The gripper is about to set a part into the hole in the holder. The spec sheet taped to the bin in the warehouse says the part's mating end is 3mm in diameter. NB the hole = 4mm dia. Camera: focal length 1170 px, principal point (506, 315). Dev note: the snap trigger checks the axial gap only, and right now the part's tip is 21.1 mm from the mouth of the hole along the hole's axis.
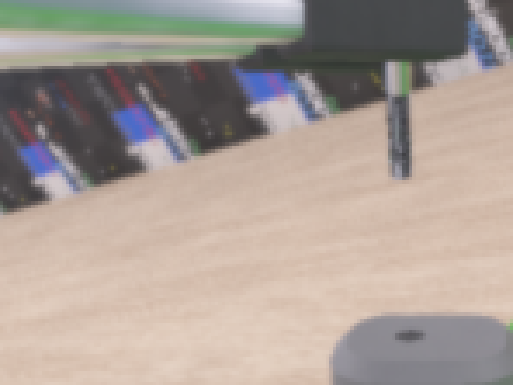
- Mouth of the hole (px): (410, 335)
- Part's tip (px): (401, 175)
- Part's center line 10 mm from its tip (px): (398, 105)
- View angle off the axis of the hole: 69°
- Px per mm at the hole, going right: 7.6
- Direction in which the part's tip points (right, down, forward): [-0.03, 0.77, 0.64]
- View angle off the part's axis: 57°
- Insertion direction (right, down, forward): [0.00, 0.94, 0.34]
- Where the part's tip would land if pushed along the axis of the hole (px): (405, 332)
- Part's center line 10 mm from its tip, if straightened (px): (398, 95)
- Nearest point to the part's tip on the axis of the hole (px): (405, 177)
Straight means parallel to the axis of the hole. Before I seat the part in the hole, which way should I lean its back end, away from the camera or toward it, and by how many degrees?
Away from the camera, by 20 degrees.
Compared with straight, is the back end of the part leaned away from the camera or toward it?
Toward the camera
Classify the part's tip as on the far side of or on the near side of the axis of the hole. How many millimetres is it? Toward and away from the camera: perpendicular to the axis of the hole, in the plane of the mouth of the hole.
1 mm to the far side
